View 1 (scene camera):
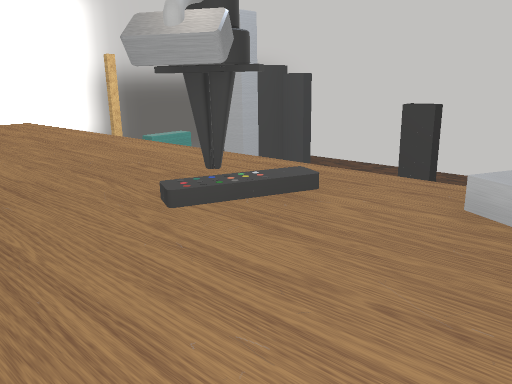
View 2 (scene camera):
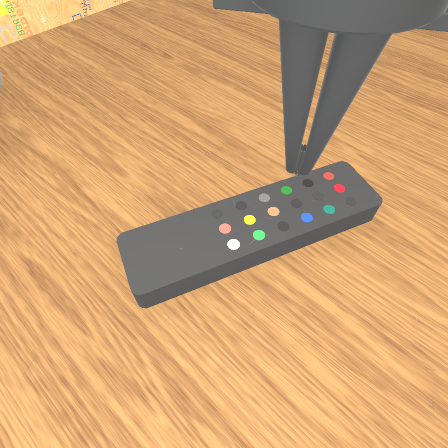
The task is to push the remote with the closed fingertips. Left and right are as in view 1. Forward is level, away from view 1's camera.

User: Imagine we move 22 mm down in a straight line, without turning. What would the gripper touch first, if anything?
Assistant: The remote
